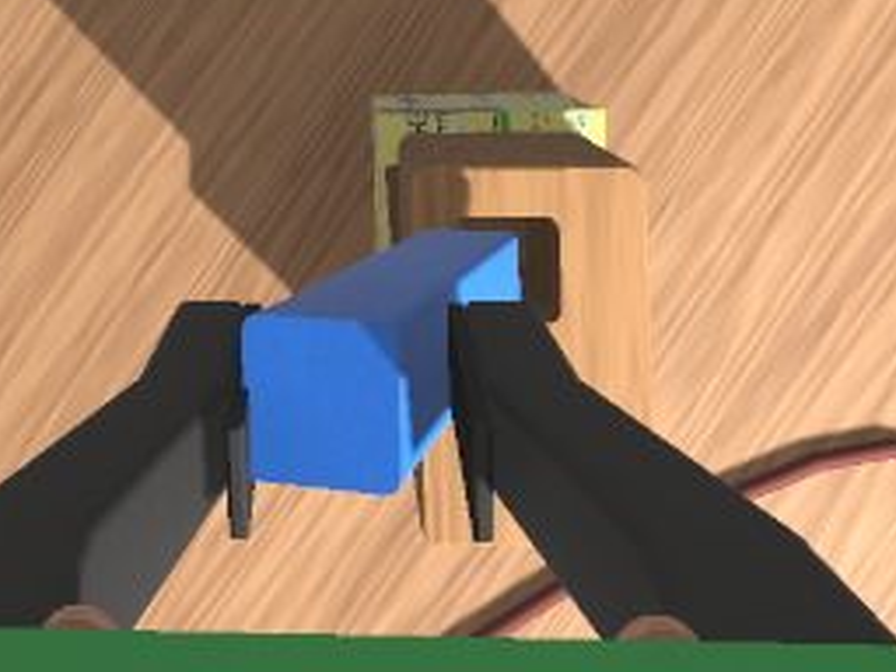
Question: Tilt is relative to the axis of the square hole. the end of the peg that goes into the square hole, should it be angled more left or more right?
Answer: left

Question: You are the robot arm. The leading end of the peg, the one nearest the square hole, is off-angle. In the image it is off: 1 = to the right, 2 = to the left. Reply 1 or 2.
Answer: 1

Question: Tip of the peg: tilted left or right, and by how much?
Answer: Right by 16°

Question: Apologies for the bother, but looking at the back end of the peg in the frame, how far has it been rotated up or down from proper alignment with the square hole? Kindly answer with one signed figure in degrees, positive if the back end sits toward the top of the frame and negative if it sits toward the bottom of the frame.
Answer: +5°

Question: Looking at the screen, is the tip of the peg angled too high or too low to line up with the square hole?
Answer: Too low

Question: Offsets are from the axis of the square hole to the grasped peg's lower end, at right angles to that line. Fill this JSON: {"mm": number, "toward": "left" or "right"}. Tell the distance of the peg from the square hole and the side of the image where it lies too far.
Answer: {"mm": 6.7, "toward": "left"}

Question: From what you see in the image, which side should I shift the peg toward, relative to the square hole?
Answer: The right
